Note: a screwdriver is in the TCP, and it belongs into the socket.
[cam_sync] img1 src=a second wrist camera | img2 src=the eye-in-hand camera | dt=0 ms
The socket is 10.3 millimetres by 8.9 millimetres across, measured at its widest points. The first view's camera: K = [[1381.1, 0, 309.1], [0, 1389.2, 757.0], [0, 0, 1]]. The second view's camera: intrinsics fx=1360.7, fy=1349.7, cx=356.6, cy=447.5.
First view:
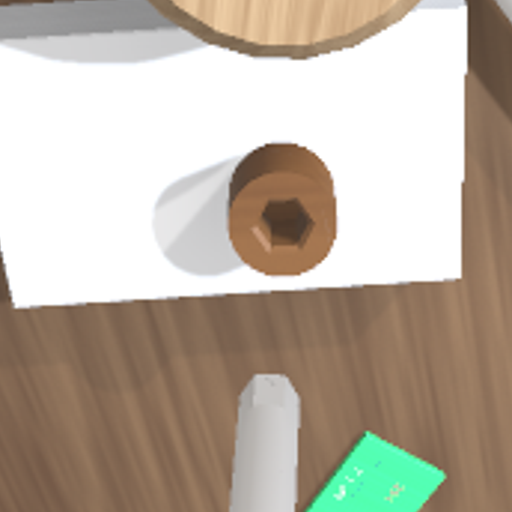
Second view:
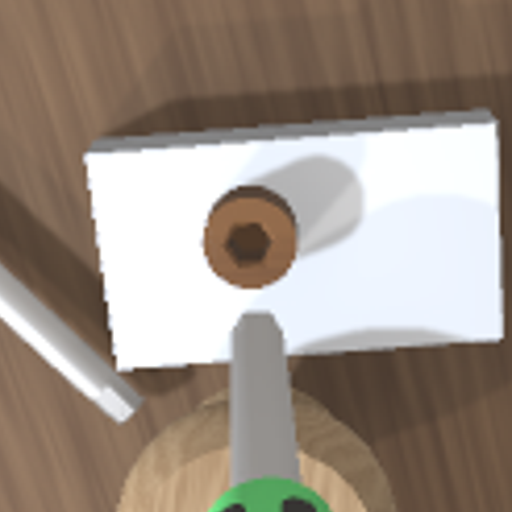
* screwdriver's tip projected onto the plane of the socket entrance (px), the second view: (263, 247)
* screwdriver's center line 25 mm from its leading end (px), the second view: (259, 378)
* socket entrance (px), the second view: (250, 244)
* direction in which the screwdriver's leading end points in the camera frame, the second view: [-0.09, -0.40, 0.91]
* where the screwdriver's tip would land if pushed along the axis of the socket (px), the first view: (267, 222)
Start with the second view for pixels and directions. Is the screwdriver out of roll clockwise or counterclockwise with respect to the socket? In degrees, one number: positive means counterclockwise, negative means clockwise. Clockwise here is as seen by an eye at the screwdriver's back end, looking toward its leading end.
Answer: -6
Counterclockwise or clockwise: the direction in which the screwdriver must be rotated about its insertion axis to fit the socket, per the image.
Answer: counterclockwise
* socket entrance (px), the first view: (282, 226)
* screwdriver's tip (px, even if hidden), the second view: (256, 331)
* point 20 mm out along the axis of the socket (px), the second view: (247, 268)
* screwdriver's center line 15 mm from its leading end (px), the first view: (266, 449)
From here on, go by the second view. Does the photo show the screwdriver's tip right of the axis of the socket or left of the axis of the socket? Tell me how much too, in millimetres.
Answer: 3 mm right
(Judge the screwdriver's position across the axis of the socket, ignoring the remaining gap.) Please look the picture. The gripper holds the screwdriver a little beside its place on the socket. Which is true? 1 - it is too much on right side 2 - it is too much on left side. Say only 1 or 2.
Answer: 1
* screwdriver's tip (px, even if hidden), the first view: (269, 395)
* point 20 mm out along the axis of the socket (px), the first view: (284, 278)
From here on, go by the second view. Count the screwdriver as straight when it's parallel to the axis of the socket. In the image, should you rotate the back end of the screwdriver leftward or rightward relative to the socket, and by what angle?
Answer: Leftward, 3°
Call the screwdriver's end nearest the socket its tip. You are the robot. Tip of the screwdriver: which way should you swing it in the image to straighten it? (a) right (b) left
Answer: a
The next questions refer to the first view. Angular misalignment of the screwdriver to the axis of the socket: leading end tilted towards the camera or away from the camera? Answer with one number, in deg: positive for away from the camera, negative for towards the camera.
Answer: 0
